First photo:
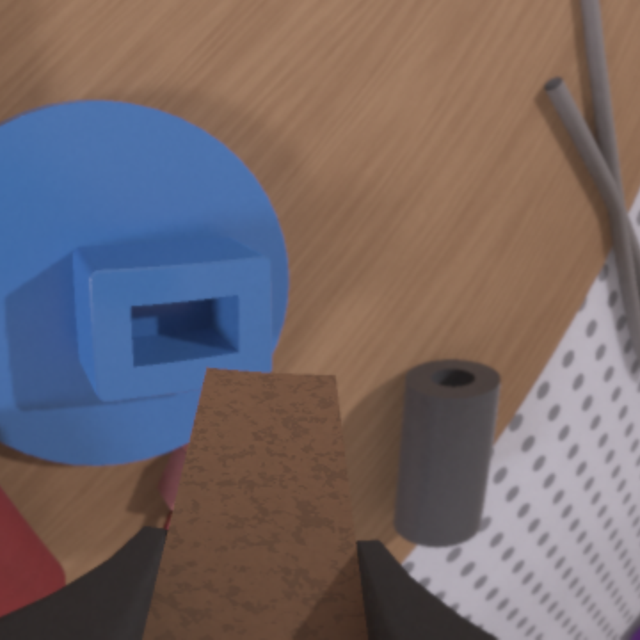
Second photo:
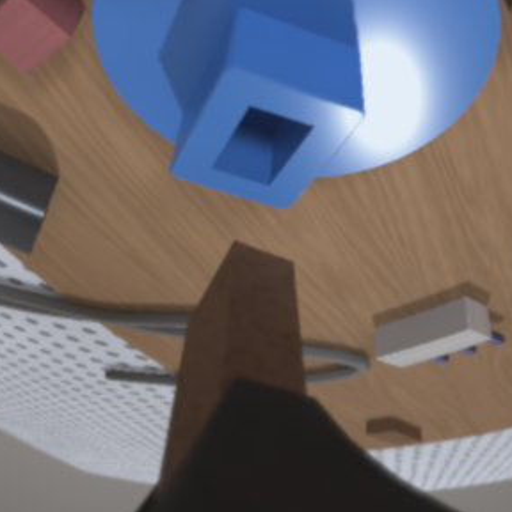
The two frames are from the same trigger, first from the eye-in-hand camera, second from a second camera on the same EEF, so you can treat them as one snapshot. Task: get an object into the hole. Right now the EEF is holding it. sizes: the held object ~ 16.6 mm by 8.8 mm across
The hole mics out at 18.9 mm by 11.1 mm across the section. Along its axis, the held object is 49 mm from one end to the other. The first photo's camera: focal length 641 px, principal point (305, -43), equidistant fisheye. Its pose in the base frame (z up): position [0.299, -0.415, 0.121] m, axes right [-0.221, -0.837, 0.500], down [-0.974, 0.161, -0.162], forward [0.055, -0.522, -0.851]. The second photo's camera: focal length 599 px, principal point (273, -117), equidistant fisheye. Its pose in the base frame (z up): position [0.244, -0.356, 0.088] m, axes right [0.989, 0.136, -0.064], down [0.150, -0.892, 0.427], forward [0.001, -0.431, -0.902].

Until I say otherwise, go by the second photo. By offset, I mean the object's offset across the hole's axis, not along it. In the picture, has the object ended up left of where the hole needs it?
Yes

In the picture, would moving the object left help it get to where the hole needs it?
No

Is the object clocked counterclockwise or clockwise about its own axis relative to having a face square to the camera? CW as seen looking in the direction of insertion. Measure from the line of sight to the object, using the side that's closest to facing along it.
Clockwise

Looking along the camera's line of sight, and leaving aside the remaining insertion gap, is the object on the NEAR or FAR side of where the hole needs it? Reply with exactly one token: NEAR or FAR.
FAR

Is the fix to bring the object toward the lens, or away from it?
Toward the lens, 1.7 mm.

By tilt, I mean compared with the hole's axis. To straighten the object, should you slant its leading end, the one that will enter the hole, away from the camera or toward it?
toward
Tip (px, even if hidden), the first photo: (269, 396)
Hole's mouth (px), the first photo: (186, 331)
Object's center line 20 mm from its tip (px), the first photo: (264, 494)
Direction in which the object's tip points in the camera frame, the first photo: [-0.02, 0.07, 1.00]
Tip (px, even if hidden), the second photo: (239, 291)
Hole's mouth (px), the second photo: (260, 148)
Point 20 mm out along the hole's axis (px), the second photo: (249, 249)
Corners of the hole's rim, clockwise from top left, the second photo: (249, 105), (314, 126), (269, 185), (210, 168)
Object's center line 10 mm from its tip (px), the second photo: (237, 332)
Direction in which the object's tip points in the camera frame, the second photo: [-0.02, 0.07, 1.00]
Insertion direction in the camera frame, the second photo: [0.06, -0.43, 0.90]
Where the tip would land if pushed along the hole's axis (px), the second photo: (255, 154)
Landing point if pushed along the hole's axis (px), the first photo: (197, 330)
